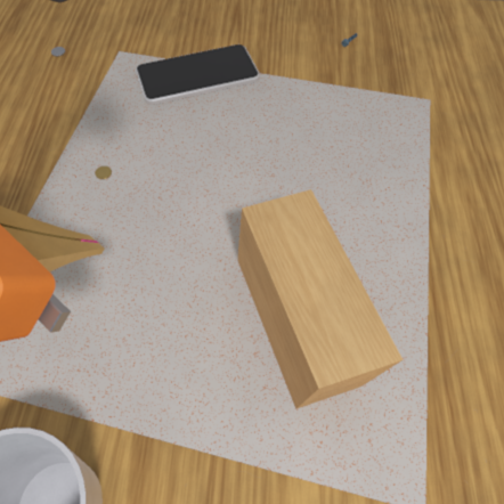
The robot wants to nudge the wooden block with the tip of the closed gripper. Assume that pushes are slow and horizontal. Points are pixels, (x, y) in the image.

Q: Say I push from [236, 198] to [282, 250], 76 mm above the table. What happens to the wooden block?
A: It slides along with almost no turn.
